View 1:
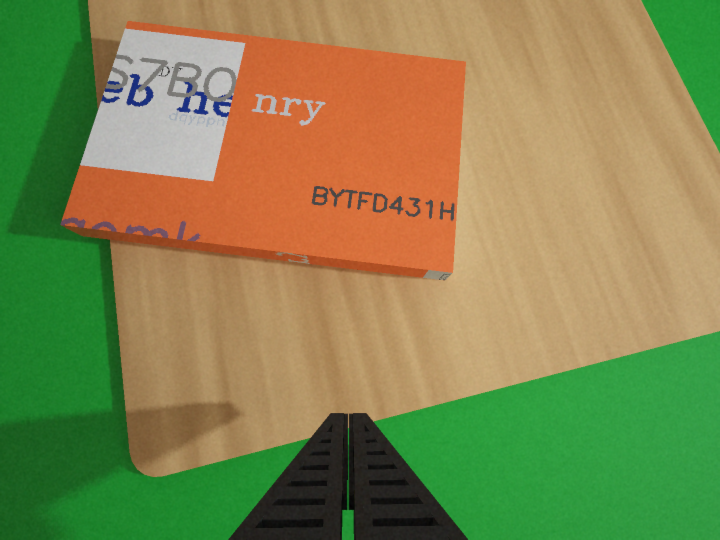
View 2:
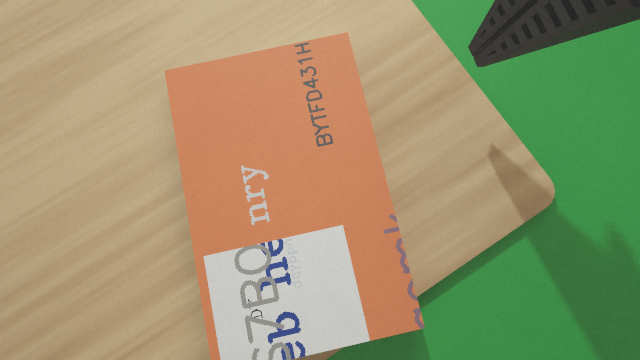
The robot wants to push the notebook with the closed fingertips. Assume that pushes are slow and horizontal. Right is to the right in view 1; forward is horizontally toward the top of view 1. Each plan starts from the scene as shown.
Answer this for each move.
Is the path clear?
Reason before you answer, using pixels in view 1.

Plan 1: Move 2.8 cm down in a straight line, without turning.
Path of the gripper's tip: [348, 419] to [348, 410]
Height above the table: 2.0 cm to -0.7 cm
After 2.0 cm, a finger hits the table at [360, 418].
Answer: No

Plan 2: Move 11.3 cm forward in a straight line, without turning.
Path of the gripper's tip: [348, 419] to [351, 69]
Height above the table: 2.0 cm to 2.0 cm
Nothing is in the way.
Answer: Yes
